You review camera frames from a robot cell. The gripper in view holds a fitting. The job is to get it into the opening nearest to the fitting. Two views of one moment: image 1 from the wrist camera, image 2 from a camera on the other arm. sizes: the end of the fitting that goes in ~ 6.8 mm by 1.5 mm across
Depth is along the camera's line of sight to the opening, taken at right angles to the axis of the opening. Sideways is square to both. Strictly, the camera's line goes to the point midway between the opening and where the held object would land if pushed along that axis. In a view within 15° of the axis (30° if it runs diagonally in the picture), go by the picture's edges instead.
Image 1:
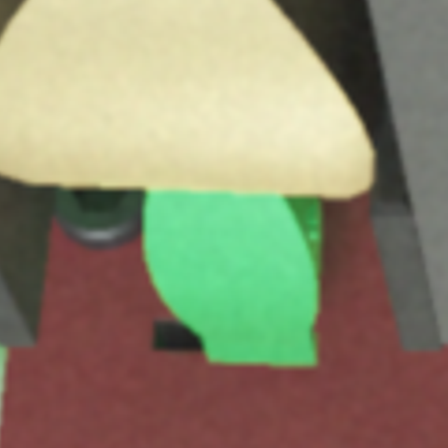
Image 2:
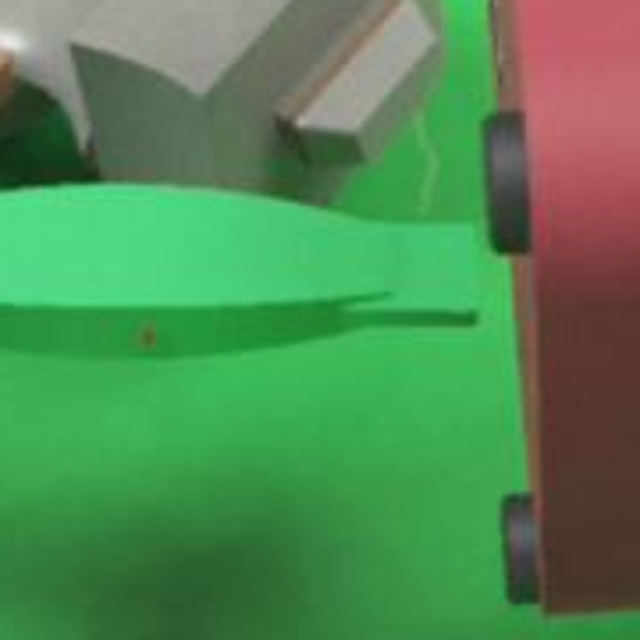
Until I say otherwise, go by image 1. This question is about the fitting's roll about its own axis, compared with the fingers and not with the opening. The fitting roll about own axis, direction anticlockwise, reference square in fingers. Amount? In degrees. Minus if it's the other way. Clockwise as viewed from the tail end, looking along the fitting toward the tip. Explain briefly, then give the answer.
Across its tip, its midline runs from [210, 350] to [316, 354]
Square in the fingers, that would run from [210, 350] to [316, 354]
So it's rolled about 0°
So: 0

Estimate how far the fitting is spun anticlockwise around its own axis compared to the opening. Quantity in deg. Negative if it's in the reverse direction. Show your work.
Across its tip, its midline runs from [210, 350] to [316, 354]
Matched to the opening, that would run from [210, 350] to [316, 354]
So it's rolled about 0°
So: 0

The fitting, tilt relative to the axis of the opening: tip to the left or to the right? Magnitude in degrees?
1° left

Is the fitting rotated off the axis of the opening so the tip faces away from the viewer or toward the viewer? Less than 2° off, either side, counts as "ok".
away

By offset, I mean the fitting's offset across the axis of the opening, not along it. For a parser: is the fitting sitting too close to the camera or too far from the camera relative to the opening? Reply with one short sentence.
It is too close to the camera.
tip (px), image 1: [263, 352]
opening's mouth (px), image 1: [210, 336]
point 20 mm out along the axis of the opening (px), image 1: [165, 206]
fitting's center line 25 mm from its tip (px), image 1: [229, 211]
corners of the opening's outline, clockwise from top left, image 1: [156, 320], [268, 323], [265, 352], [153, 349]
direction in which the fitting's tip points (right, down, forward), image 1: [-0.08, 0.32, 0.95]
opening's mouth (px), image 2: [524, 346]
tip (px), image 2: [477, 275]
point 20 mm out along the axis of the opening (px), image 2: [188, 369]
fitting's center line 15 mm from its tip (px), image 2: [224, 273]
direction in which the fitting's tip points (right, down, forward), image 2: [1.00, 0.00, 0.04]
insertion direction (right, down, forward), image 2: [1.00, -0.07, 0.00]
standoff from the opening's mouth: 2.5 mm
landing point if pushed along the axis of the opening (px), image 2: [519, 272]
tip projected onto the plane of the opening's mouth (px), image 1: [268, 366]

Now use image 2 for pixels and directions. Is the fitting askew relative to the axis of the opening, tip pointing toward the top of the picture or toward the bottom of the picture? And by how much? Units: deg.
4° down

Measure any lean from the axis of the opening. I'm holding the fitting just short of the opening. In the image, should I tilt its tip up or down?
Up
